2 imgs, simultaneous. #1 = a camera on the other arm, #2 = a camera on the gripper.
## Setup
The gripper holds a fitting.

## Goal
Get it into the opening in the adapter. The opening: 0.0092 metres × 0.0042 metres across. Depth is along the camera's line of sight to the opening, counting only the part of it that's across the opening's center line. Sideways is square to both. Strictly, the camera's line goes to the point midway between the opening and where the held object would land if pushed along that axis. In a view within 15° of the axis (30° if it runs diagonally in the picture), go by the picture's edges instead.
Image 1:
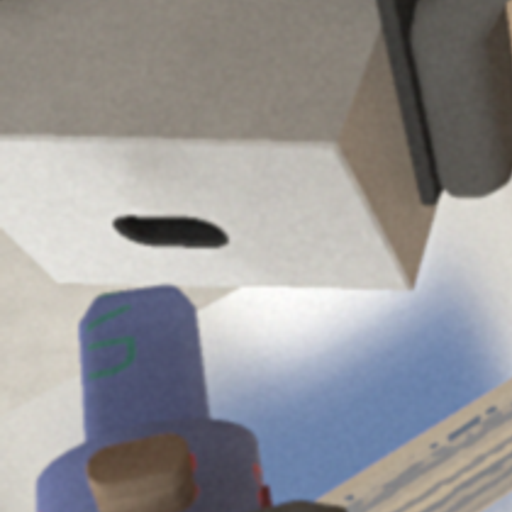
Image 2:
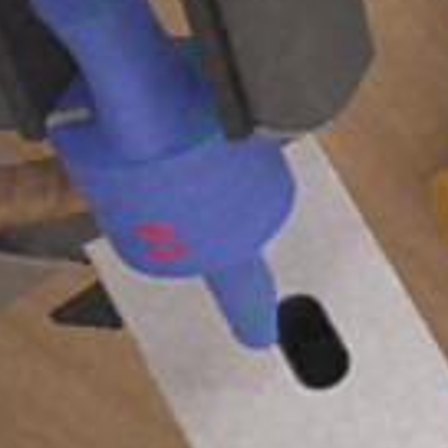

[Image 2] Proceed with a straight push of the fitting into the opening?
Not yet. Tilt the fitting's tail end 11° right and 23° down in the image, pivoting on its leading end. Roll it 20° counterclockwise, as seen from its tail end. Move the fitting 2.7 mm right. Then slide it straight in.

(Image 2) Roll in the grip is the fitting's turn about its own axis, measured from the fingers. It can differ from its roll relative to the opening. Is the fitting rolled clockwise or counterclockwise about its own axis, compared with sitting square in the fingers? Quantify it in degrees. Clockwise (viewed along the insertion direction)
Counterclockwise, 18°
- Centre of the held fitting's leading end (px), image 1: x=136, y=296
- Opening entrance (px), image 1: x=171, y=232
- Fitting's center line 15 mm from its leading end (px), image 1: x=151, y=460
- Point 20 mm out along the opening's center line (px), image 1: x=70, y=444
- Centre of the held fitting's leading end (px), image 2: x=262, y=322
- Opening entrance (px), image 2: x=309, y=341
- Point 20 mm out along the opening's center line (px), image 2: x=270, y=288
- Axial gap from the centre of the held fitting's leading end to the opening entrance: 8.1 mm
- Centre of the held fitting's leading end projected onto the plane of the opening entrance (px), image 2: x=278, y=342
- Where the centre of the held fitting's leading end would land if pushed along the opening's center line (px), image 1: x=174, y=217
